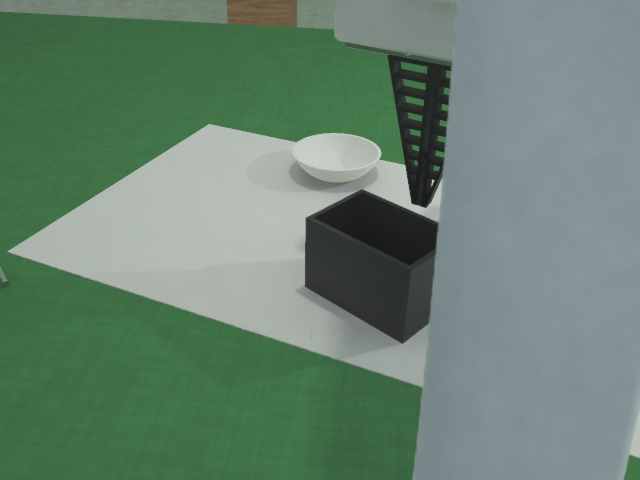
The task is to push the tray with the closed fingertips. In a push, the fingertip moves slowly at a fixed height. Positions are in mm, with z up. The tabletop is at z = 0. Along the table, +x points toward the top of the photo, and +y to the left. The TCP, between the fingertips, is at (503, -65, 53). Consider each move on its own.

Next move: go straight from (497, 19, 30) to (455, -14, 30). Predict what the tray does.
It slides, and turns counterclockwise by about 25° (seen from above).

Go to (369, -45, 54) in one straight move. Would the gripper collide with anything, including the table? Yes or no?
Yes

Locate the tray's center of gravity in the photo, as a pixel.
(380, 266)

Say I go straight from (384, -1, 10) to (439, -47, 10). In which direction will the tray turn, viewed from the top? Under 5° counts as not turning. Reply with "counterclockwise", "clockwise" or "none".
counterclockwise

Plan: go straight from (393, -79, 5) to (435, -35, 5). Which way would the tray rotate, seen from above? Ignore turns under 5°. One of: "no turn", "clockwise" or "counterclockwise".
clockwise

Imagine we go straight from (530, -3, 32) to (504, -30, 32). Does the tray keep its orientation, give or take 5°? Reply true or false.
false

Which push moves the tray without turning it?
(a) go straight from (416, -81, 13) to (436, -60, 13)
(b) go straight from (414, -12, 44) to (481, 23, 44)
(a)

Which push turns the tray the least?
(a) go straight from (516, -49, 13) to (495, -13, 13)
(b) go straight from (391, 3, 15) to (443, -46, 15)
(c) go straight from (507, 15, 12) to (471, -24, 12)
(c)
